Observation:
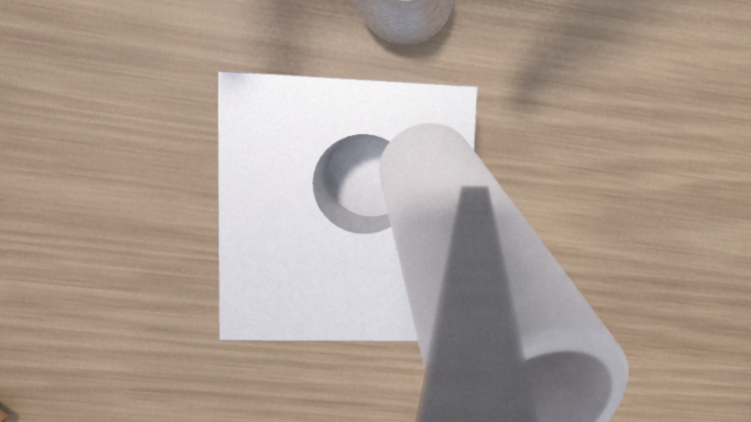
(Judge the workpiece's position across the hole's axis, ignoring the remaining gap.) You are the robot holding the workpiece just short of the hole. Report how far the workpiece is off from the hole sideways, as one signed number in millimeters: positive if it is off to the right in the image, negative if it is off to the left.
+18 mm
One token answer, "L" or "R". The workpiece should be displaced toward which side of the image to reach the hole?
L
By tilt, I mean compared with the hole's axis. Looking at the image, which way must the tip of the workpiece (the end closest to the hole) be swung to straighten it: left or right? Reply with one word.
right
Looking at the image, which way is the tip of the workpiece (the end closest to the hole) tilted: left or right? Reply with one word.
left
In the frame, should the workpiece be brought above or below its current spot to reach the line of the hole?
Below
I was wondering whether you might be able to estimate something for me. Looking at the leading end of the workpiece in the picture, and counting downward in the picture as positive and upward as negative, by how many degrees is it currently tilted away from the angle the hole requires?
-19°
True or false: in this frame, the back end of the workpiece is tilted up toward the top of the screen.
False
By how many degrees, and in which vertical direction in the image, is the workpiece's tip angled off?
19° up
